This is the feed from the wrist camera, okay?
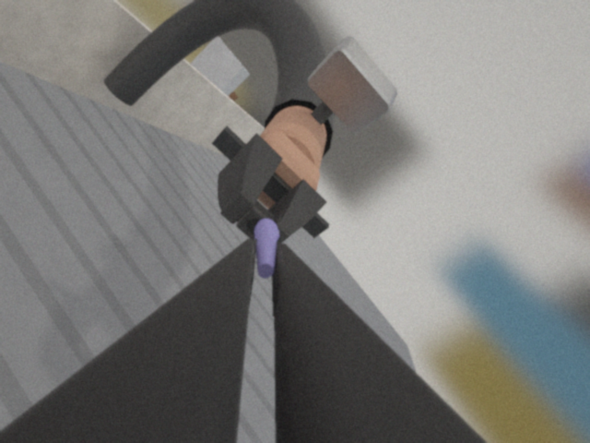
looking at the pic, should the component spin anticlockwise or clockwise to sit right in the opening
clockwise

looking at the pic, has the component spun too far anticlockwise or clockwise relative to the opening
anticlockwise

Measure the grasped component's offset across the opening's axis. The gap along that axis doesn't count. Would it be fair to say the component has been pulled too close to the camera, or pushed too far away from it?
pulled

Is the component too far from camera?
No

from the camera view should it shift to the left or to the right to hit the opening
to the left
